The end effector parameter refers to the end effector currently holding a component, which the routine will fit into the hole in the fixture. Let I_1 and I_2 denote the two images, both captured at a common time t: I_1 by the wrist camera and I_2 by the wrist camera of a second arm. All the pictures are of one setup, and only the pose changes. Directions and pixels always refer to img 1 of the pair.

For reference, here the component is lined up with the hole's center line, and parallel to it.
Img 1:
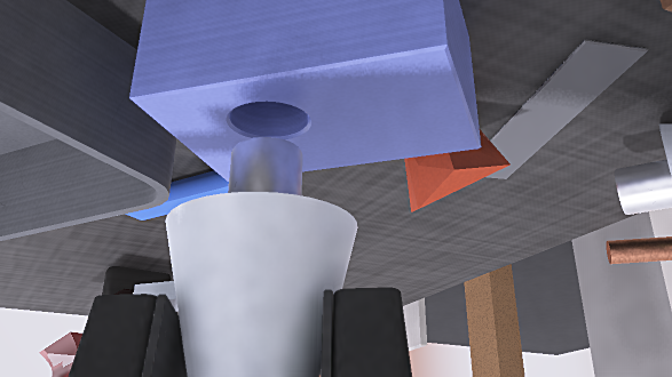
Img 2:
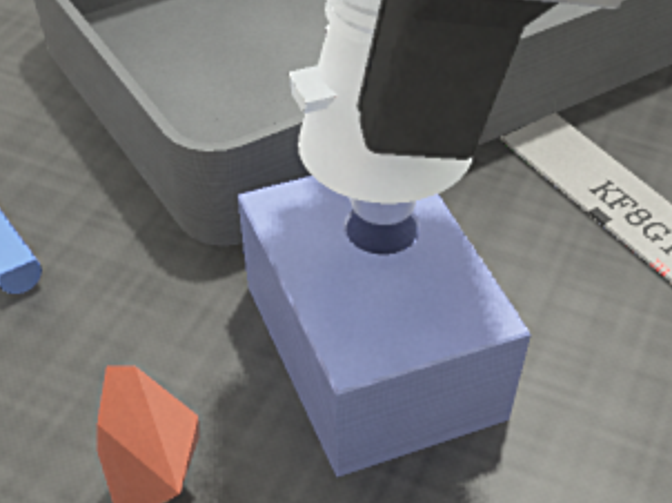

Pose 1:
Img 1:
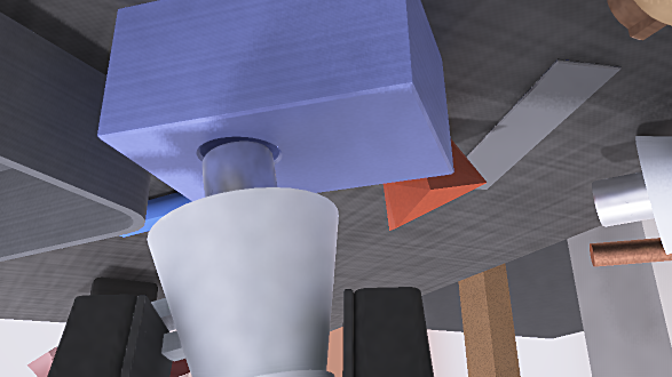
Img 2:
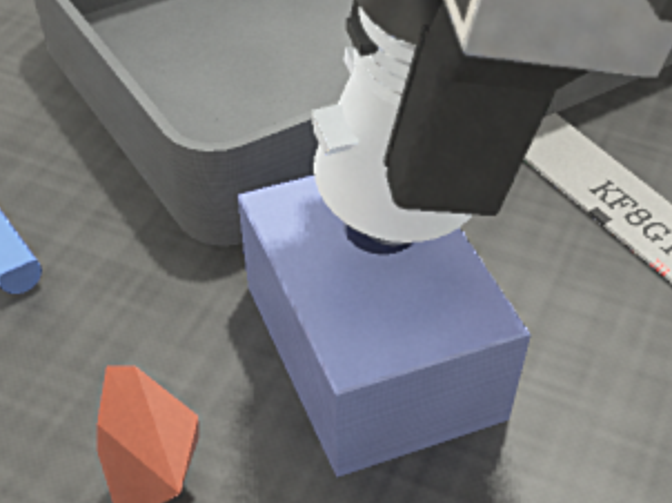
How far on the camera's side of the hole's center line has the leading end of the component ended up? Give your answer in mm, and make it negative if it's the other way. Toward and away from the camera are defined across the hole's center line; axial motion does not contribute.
1.6

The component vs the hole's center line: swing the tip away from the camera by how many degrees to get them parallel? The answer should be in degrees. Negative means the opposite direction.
-5

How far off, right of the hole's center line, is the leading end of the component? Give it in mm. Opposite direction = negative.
-0.4

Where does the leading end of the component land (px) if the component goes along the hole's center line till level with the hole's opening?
(237, 151)

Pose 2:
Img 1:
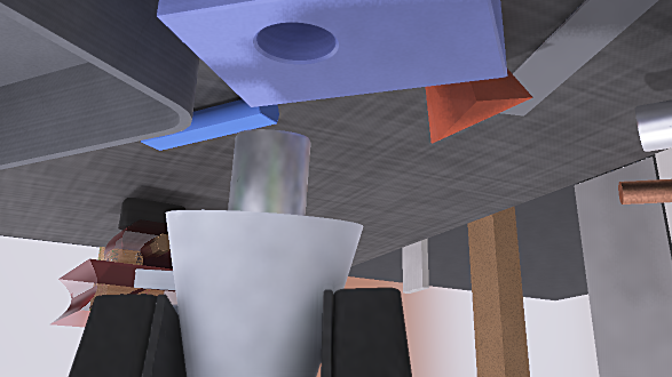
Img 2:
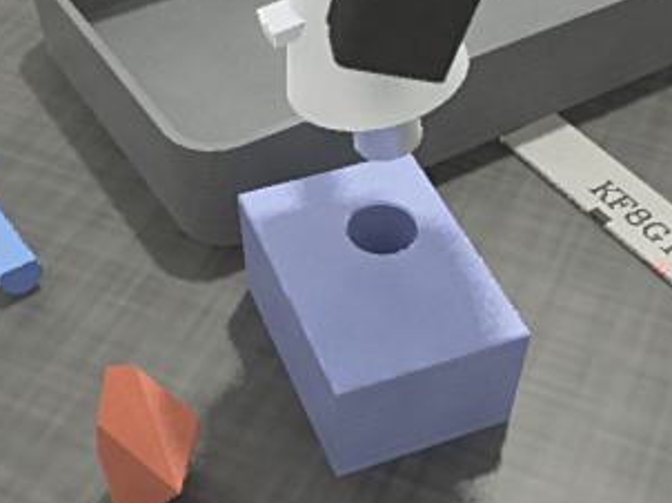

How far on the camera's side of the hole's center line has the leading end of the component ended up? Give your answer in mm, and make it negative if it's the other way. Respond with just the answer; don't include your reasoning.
0.5

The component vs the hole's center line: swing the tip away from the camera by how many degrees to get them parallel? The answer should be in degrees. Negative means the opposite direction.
11

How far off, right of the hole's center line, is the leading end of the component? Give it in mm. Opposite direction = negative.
-2.9

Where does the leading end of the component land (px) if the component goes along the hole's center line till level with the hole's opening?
(279, 42)

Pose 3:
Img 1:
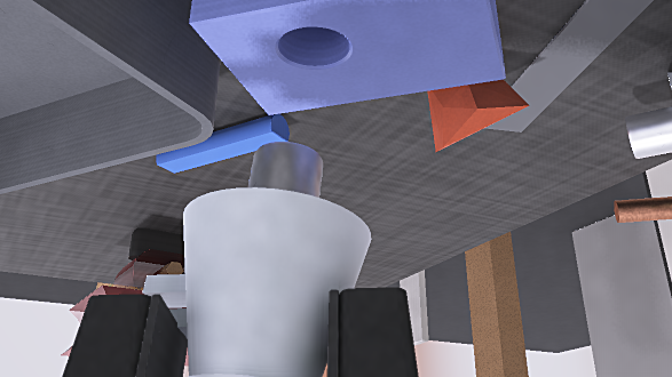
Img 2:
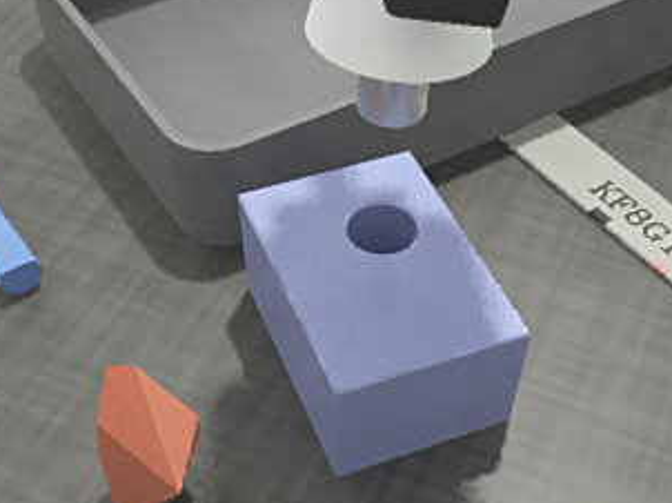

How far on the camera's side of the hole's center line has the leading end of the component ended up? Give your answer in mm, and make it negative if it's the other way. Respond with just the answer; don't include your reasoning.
0.7

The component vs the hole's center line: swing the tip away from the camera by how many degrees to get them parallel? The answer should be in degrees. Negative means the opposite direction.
-4

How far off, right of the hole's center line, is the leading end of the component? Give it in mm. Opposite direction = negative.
-4.0

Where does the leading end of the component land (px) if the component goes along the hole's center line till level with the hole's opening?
(293, 46)
